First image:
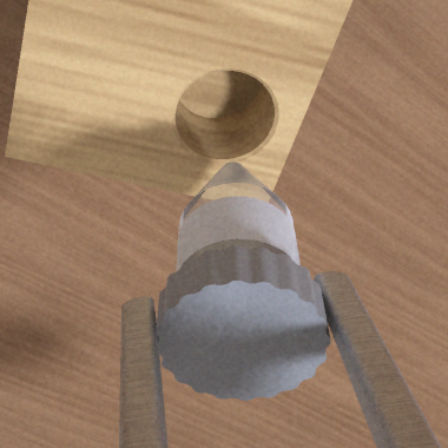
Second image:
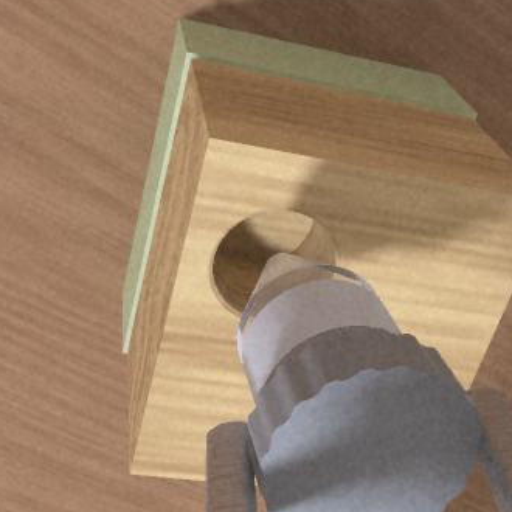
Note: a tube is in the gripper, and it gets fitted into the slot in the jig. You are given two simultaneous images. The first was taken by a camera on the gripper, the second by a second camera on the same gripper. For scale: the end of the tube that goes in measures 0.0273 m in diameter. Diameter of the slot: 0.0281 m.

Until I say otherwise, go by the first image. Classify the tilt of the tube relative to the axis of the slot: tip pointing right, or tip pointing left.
Right

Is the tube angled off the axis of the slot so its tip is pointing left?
No

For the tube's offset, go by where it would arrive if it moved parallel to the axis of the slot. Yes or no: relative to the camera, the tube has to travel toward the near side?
Yes

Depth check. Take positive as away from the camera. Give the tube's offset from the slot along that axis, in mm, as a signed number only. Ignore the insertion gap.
+9

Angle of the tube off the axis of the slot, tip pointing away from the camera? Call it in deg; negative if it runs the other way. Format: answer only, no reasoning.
-1
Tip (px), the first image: x=232, y=172
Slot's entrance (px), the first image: x=225, y=118
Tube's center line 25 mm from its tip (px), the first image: x=235, y=230
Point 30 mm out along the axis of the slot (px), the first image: x=236, y=176
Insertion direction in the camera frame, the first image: [-0.02, -0.55, 0.83]
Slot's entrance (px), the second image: x=275, y=268
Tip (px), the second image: x=280, y=267
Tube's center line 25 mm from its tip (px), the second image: x=311, y=332
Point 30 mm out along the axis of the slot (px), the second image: x=298, y=345
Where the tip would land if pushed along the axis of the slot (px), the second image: x=270, y=234
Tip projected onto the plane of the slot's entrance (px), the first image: x=227, y=145
